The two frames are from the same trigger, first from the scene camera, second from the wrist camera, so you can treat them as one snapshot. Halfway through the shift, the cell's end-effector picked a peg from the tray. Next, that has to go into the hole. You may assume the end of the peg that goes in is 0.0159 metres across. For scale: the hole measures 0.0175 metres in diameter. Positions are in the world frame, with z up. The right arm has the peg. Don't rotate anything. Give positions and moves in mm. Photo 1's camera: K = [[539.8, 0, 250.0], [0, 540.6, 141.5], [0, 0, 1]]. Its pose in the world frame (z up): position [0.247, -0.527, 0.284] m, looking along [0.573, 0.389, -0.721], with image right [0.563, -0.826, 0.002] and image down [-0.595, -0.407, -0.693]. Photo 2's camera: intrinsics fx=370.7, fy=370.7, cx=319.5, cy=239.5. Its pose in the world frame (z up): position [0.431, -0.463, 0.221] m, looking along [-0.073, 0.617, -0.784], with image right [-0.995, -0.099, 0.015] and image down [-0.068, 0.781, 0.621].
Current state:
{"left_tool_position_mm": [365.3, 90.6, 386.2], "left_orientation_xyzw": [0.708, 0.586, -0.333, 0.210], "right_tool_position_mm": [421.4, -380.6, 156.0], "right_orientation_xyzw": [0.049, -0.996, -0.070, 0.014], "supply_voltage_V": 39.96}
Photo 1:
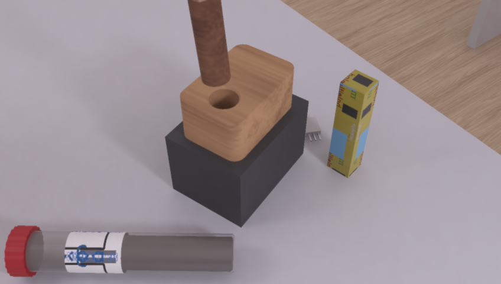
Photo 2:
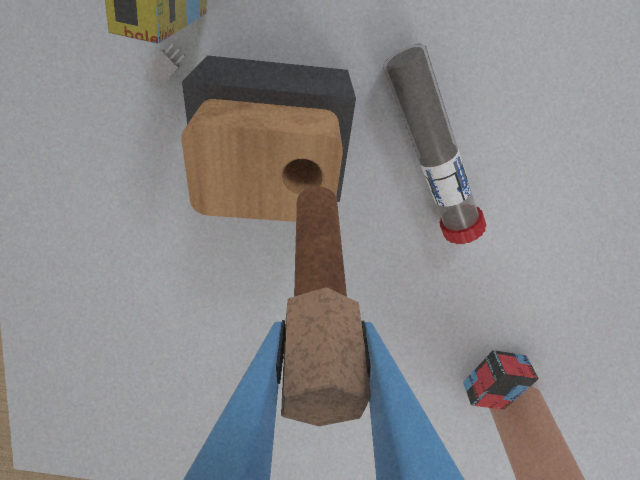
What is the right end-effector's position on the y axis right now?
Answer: -380.6
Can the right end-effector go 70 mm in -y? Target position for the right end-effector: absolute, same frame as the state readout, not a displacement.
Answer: [421.4, -450.6, 156.0]
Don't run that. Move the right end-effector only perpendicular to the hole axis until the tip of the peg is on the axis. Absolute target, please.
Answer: [427.5, -380.4, 156.0]
